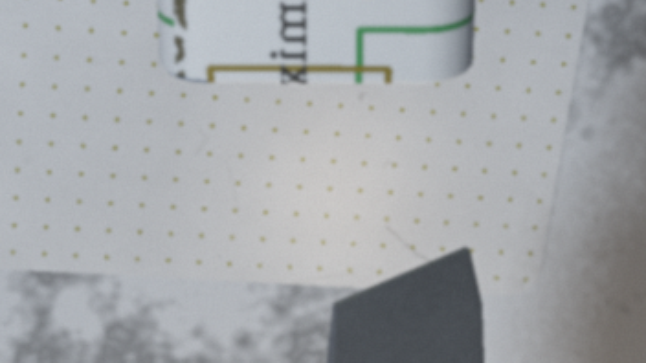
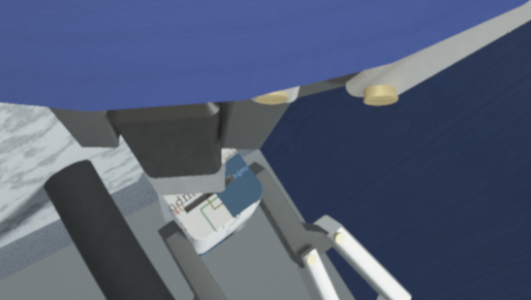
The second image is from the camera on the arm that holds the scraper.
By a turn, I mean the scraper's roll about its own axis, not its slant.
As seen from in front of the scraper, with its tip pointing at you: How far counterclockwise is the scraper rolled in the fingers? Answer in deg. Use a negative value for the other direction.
-3.9
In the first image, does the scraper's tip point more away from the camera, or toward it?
Toward
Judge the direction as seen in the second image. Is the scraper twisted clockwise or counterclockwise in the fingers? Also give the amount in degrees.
Counterclockwise, 3.9 deg
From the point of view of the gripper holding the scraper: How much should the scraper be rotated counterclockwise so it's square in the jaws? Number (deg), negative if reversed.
-3.9
